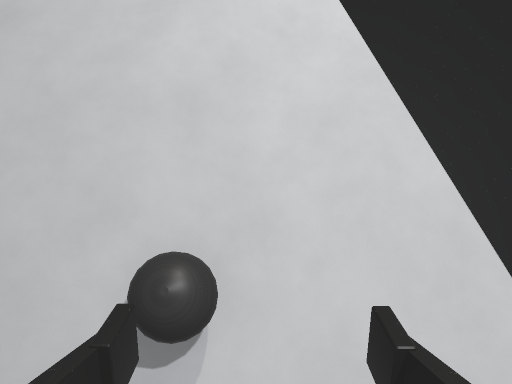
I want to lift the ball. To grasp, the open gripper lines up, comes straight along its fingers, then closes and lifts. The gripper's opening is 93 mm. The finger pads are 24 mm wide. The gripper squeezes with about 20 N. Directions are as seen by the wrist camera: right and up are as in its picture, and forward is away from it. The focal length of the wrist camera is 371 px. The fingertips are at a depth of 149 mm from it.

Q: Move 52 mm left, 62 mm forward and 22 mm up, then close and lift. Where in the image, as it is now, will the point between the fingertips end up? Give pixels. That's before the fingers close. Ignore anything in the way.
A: (163, 254)

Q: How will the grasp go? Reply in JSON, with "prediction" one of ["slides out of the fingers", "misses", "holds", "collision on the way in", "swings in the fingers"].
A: {"prediction": "slides out of the fingers"}

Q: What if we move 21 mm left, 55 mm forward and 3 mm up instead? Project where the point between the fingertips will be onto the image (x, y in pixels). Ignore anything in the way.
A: (216, 290)

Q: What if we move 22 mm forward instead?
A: (253, 315)
